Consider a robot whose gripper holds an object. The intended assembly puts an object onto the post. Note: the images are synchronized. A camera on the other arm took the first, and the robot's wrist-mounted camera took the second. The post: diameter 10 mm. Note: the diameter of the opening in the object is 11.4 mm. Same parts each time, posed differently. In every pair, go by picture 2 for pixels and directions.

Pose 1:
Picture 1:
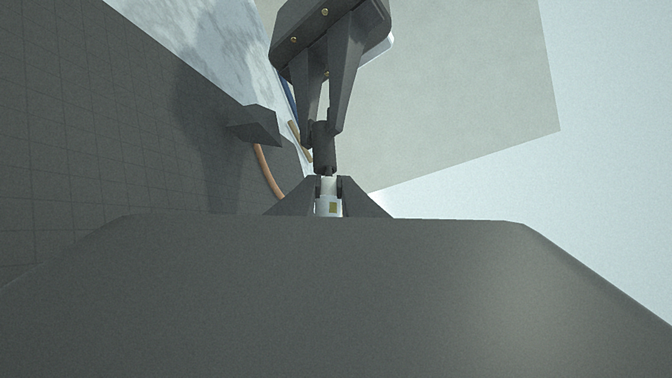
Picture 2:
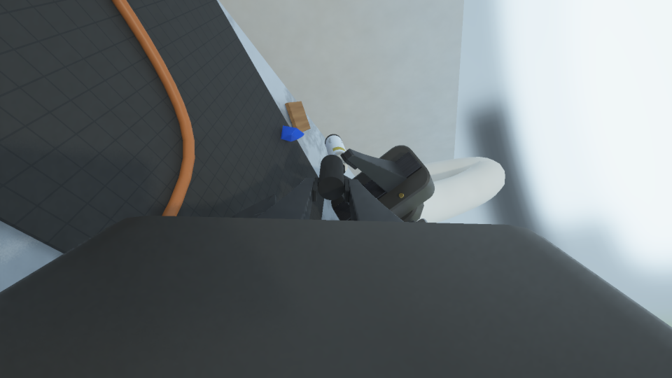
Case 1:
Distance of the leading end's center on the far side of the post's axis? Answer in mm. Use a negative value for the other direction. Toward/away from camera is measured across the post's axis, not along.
-8.0

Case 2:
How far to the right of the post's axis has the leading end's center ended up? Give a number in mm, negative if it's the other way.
-6.1

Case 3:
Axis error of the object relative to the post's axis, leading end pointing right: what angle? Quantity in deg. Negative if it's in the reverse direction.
6

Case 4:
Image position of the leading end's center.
[331, 164]

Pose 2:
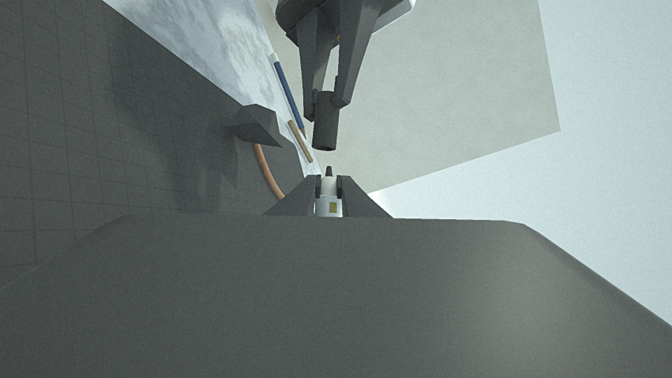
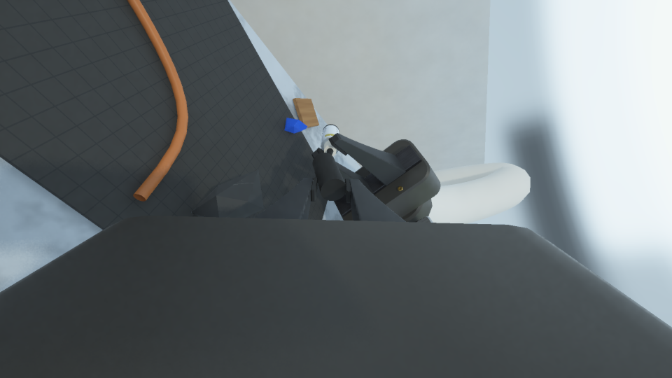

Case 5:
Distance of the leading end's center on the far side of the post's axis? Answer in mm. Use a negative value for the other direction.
1.2

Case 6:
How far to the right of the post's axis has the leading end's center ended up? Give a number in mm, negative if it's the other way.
-3.9

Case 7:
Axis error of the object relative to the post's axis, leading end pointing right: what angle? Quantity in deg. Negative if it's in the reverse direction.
-13

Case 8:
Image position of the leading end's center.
[323, 162]

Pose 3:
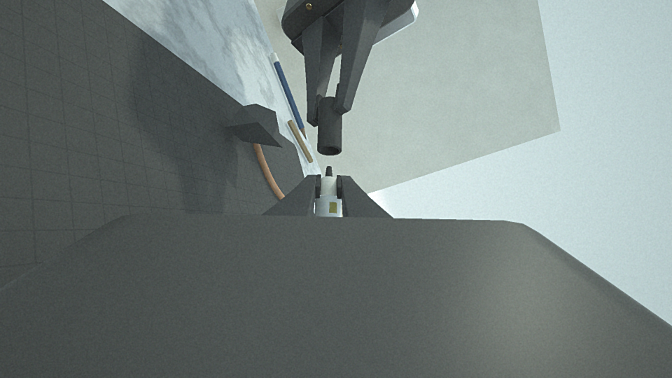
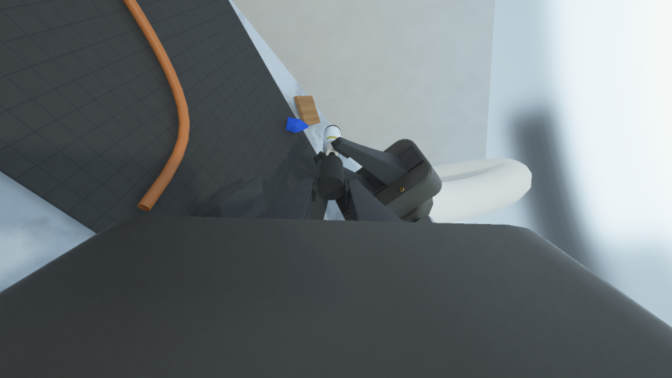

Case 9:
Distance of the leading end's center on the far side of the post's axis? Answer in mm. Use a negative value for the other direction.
0.0

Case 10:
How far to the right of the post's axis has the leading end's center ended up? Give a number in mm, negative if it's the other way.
0.0

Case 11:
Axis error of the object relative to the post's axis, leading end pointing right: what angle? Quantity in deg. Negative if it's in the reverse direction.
0

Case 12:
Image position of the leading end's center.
[331, 164]
